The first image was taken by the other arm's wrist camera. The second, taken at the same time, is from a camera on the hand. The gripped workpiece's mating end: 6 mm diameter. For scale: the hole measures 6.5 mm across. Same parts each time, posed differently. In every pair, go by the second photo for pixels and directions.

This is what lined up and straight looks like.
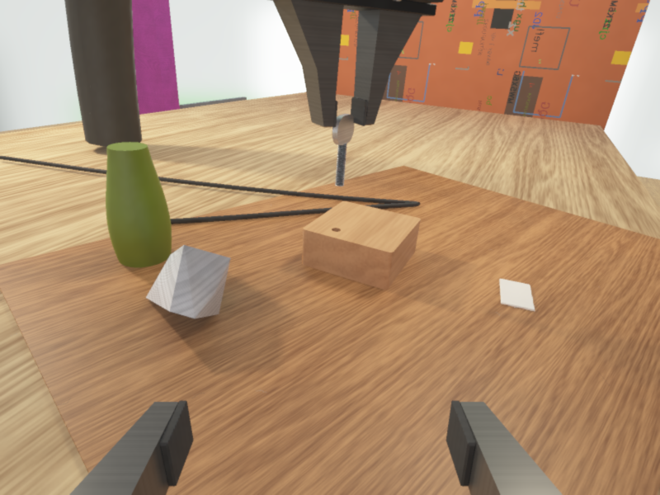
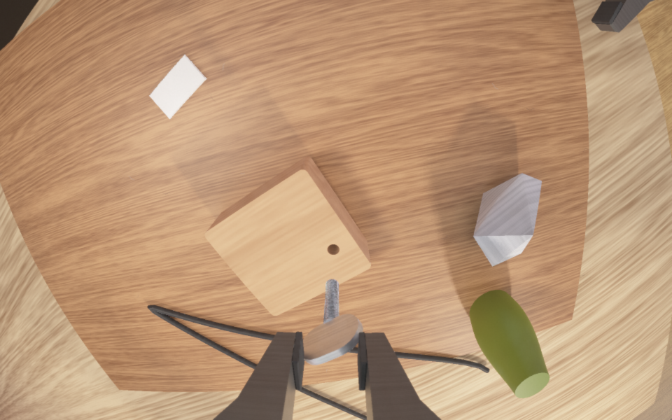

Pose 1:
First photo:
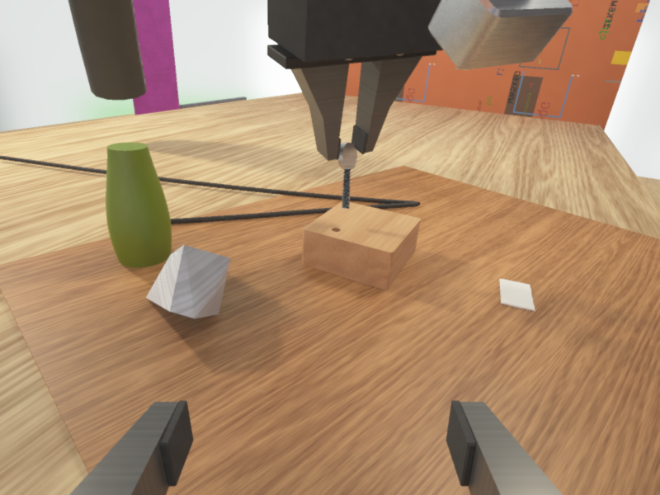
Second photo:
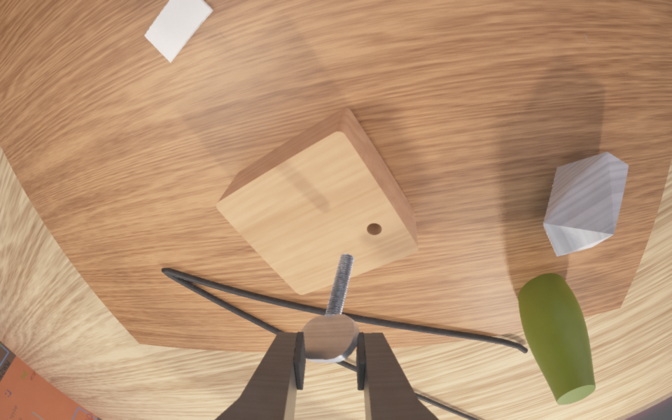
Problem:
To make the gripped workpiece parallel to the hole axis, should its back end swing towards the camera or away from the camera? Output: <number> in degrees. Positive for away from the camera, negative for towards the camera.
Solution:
-14

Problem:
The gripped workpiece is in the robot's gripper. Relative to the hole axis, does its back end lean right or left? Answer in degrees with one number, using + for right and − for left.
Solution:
-6

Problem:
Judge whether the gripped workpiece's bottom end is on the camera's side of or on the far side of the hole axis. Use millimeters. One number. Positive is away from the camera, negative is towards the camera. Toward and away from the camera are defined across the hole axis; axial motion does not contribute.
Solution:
6.2
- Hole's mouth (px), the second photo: (374, 229)
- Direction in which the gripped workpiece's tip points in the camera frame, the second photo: [0.21, -0.74, 0.64]
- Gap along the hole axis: 12.2 mm

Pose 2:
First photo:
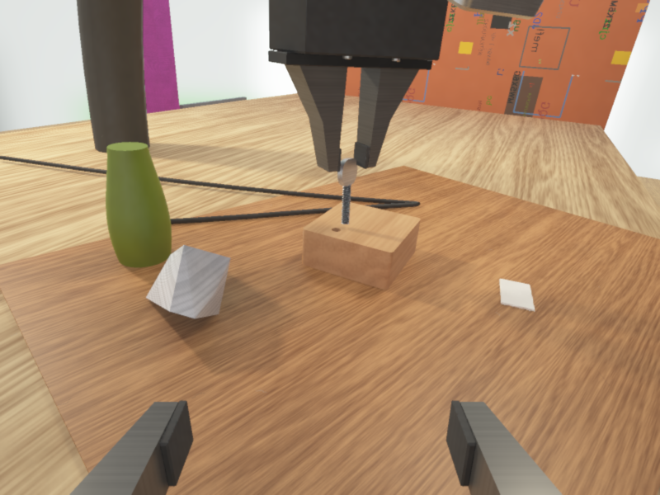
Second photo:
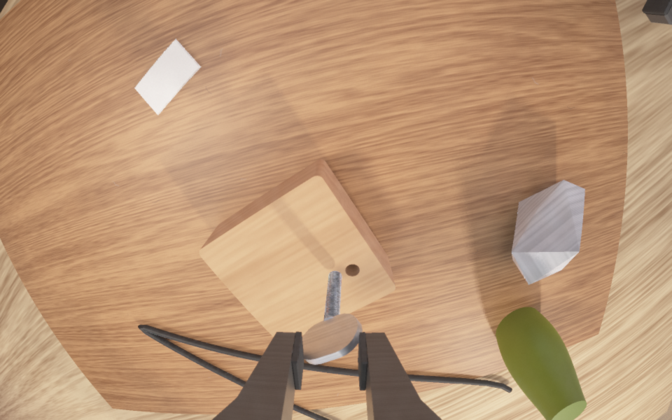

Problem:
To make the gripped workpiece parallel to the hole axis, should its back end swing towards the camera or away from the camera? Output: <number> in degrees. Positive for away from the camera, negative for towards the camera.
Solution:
-7

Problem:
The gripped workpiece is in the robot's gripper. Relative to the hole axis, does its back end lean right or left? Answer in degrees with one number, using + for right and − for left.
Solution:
-3

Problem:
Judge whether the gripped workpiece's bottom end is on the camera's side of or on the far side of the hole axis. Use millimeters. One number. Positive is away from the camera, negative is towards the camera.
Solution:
0.5
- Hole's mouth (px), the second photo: (352, 270)
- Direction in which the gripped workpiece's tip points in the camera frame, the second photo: [0.05, -0.49, 0.87]
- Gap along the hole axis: 3.2 mm

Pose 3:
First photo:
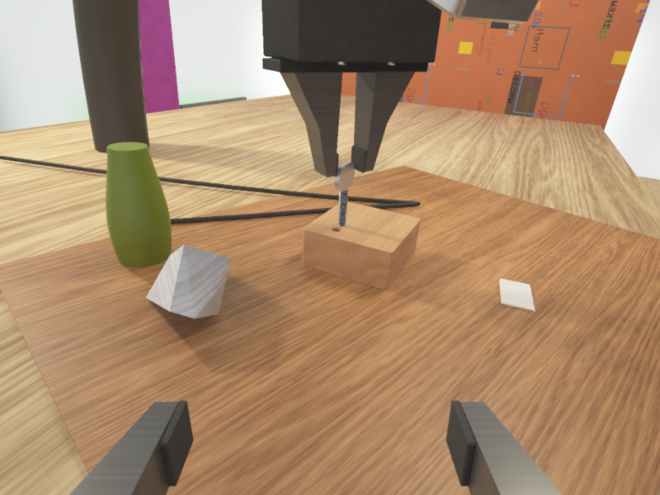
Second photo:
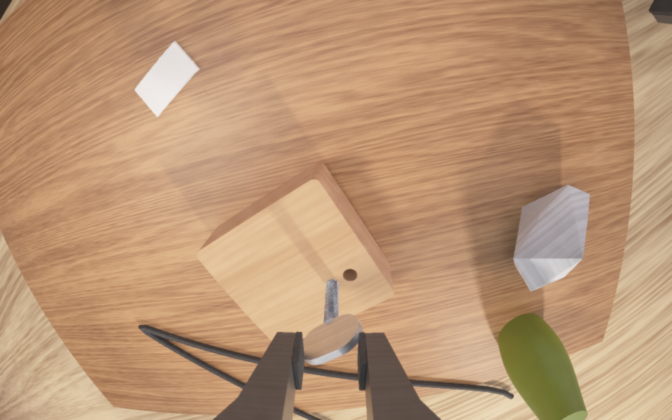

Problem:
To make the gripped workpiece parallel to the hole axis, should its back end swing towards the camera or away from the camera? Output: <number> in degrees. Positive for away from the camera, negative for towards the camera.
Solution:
0

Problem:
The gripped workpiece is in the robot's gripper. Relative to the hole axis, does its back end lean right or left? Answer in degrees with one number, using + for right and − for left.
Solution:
1

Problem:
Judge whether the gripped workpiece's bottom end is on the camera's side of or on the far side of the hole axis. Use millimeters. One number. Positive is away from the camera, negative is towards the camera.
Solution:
5.0
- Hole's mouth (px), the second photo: (350, 275)
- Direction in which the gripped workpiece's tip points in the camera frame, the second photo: [0.00, -0.38, 0.93]
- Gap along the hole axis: 0.2 mm

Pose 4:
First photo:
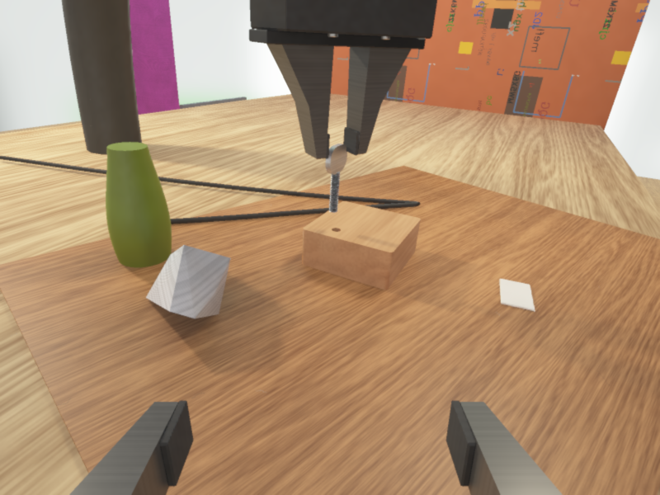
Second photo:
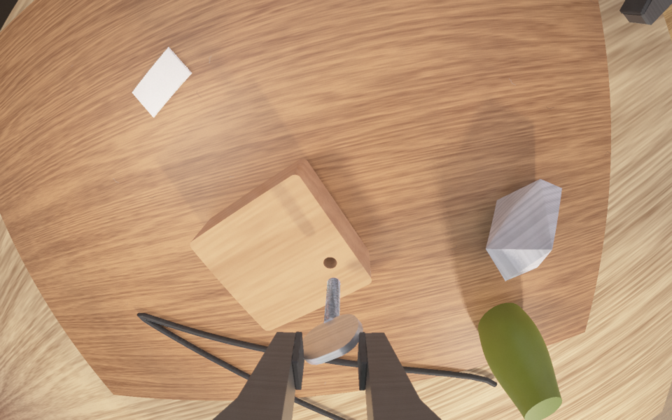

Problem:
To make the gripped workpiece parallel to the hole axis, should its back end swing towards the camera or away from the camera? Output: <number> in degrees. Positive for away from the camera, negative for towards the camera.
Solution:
0

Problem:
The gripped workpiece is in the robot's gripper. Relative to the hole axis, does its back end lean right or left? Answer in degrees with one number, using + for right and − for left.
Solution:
0

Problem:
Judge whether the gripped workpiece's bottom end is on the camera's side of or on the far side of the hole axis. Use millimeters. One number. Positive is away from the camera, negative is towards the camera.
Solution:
1.8
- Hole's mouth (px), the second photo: (330, 262)
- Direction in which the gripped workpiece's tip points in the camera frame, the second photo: [0.02, -0.40, 0.92]
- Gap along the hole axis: 13.4 mm
